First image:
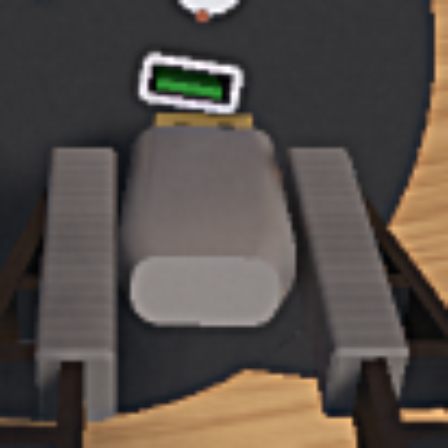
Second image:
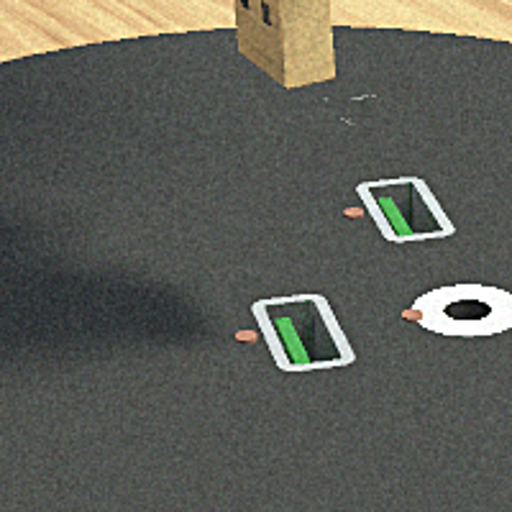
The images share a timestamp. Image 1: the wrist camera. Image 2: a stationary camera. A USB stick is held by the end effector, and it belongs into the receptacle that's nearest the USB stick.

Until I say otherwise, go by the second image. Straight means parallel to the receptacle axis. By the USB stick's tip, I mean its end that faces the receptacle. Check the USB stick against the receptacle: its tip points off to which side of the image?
Right

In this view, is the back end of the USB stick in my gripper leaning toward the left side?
Yes

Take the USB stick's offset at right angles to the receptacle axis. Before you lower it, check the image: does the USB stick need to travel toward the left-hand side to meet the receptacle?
No

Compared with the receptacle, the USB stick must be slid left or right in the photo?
Right

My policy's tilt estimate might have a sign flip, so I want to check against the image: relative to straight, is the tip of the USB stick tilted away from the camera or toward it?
The tip is tilted toward the camera.

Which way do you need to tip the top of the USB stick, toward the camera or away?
toward

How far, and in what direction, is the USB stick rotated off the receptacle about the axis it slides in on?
9 degrees counterclockwise

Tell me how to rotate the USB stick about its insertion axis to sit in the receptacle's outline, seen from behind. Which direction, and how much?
Clockwise, 9 degrees

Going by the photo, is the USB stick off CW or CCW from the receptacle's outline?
It's off 9° CCW.
